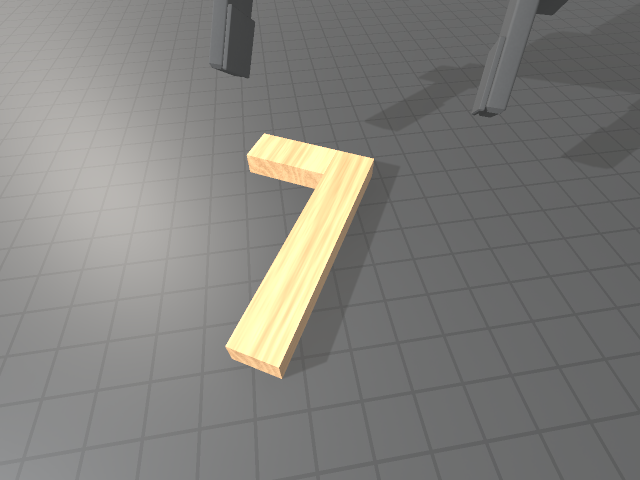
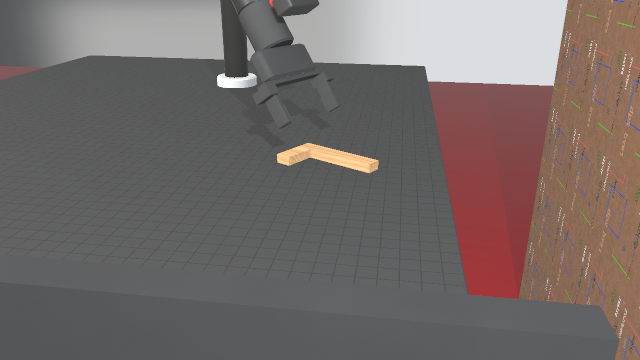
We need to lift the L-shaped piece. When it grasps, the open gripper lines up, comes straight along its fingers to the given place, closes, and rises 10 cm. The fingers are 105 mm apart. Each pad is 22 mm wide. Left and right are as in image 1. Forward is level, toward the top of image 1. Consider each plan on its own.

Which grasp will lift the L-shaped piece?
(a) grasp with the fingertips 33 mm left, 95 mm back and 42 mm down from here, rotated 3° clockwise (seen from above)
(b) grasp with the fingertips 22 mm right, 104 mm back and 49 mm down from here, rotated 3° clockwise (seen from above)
(a)
